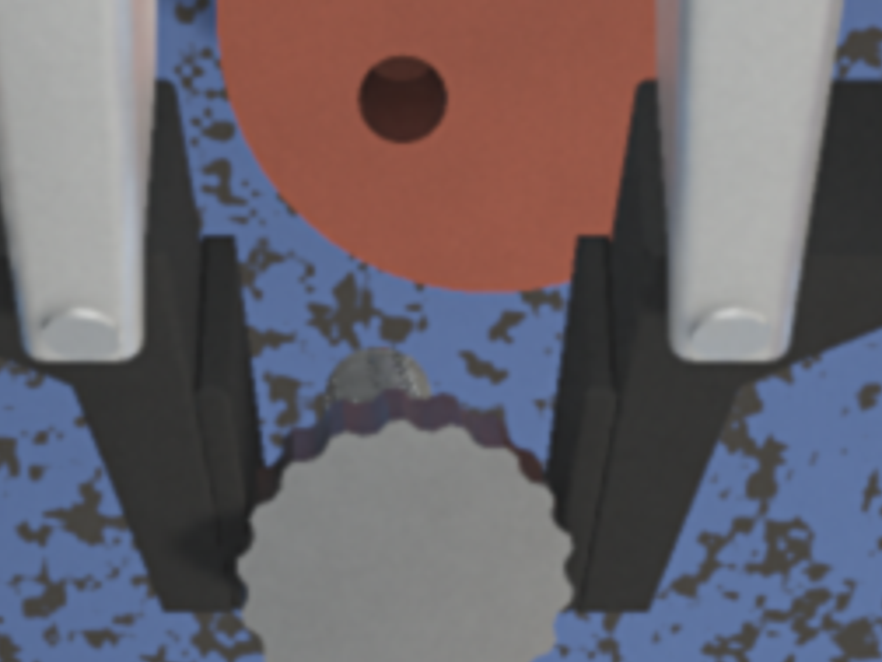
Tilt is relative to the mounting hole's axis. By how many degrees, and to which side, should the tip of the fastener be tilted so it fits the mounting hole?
3° to the right

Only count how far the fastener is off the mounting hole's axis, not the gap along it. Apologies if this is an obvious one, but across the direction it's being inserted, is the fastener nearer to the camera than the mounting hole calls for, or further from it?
further

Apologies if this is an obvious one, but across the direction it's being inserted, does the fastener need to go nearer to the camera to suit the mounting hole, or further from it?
nearer

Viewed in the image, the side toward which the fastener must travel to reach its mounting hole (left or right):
Right

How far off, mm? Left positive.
3.0 mm

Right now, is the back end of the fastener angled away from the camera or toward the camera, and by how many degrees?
Toward the camera, 9 degrees
